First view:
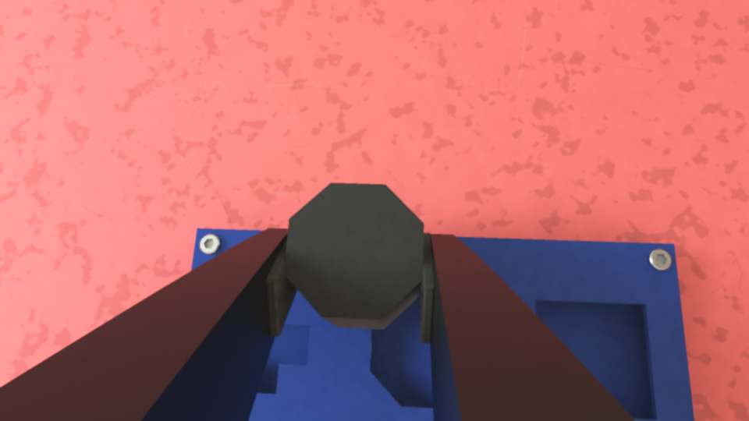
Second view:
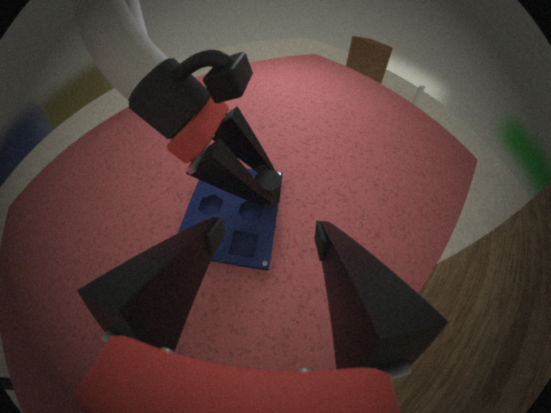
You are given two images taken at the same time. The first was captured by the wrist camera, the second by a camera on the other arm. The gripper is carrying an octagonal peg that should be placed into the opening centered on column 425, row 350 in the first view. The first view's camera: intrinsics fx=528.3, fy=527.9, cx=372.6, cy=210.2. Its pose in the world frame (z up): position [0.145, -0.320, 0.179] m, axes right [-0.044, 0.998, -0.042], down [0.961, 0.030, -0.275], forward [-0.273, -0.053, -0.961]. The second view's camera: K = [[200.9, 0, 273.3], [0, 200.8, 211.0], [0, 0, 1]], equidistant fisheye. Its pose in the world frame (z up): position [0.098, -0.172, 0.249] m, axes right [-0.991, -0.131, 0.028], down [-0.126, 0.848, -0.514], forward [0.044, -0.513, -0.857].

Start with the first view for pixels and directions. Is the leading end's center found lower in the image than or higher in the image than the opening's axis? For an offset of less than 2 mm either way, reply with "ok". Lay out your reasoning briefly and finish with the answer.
Leading end at (364, 274), opening at (425, 350)
Gap along the axis ≈ 7.5 mm
Pushed straight in, it lands at (365, 278)
Its miss has a component of 72.2 px toward the top of the picture
Scale that way ≈ 3.26 px/mm
Offset = 72.2 / 3.26 = 22.1 mm
So: Higher
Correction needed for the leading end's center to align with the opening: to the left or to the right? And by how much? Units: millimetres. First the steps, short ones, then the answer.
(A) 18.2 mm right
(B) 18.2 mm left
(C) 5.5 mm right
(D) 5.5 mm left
Leading end at (364, 274), opening at (425, 350)
Gap along the axis ≈ 7.5 mm
Pushed straight in, it lands at (365, 278)
Its miss has a component of 58.7 px to the left
Scale that way ≈ 3.22 px/mm
Offset = 58.7 / 3.22 = 18.2 mm
So: A
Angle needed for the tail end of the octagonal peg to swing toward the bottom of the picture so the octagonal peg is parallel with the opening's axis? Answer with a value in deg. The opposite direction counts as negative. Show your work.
Leading end at (364, 274)
30 mm back along its center line: (357, 255)
If it were straight, that would be at (357, 255)
The difference has a component of 0.0 px toward the top of the picture
At about 3.95 px/mm, that's 0.0 / 3.95 = 0.0 mm
Its tail end leans asin(0.0 / 30) = 0° that way
So: 0
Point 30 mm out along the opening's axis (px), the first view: (431, 347)
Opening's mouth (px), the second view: (251, 209)
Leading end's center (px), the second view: (268, 197)
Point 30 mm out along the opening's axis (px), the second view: (249, 197)
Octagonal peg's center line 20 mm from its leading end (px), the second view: (268, 188)
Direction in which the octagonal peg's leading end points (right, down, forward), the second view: [-0.03, 0.51, 0.86]
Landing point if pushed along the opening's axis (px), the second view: (268, 200)
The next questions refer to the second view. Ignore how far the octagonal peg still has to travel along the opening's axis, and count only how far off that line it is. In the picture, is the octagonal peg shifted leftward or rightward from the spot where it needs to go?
It's shifted rightward.
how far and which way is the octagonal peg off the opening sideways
24.9 mm right
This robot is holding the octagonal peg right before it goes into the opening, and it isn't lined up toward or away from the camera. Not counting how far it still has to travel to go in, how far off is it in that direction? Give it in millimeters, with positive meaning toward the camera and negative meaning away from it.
-14.2 mm
